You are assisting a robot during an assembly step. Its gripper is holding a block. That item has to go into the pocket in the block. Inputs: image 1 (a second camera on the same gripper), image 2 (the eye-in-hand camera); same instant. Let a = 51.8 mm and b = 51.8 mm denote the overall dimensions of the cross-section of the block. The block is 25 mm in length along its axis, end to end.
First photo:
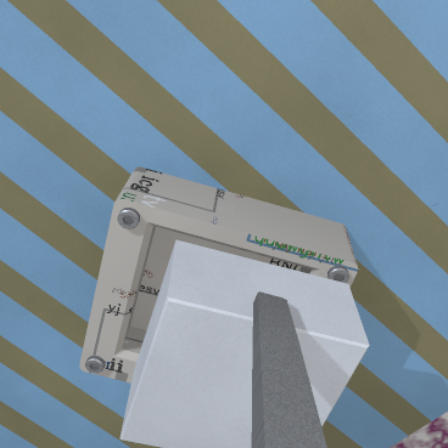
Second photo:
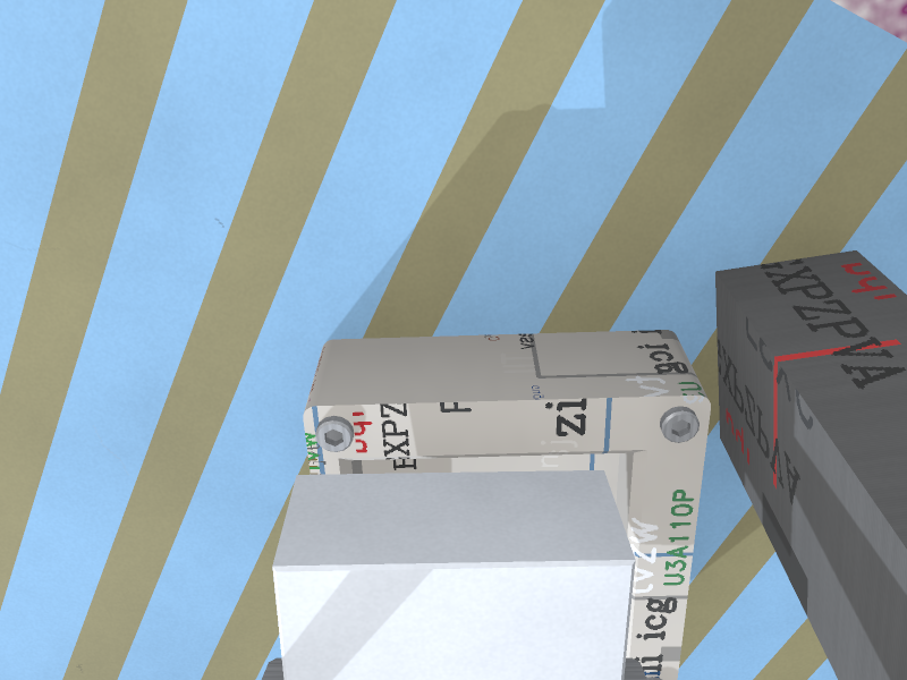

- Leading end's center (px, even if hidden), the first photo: [236, 327]
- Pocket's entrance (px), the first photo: [211, 315]
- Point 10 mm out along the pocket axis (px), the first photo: [208, 335]
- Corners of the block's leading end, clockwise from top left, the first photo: [177, 240], [345, 283], [285, 399], [136, 368]
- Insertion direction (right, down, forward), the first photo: [0.05, -0.40, 0.92]
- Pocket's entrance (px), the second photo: [494, 571]
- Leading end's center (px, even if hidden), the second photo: [451, 594]
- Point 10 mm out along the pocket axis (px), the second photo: [496, 609]
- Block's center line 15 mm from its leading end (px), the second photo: [453, 654]
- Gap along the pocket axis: 13.0 mm
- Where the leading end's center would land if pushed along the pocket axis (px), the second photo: [451, 545]
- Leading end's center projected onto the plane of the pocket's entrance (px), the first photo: [238, 301]
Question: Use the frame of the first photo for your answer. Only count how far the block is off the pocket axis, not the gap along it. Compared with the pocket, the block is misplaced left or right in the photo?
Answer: Right
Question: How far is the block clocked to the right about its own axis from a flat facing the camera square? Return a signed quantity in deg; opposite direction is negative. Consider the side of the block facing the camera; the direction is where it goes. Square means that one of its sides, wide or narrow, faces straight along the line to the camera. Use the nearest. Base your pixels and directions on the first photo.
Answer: 19
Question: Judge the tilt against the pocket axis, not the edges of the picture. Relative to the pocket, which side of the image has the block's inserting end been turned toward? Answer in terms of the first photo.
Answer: Left
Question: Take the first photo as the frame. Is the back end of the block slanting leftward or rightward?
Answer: It slants rightward.
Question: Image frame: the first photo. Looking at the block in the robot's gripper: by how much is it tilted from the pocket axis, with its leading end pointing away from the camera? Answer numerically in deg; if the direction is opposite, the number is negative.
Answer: -2
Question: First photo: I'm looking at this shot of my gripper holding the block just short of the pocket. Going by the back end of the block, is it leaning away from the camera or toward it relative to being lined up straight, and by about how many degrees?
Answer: Away from the camera, 2°
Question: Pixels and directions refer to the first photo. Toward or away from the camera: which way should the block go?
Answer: Away from the camera
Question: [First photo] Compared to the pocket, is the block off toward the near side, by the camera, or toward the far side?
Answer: Toward the near side, 6.8 mm.
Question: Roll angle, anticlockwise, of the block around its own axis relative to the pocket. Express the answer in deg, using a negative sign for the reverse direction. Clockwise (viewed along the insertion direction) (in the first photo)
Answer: -2
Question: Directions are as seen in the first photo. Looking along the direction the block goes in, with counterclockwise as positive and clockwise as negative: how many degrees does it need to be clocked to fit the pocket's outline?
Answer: 2°
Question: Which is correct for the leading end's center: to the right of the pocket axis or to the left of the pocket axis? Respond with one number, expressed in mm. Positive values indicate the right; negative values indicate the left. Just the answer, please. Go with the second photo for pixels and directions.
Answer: -8.2
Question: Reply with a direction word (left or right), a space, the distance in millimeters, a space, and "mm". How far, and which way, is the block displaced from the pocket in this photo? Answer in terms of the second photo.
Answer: left 8.2 mm
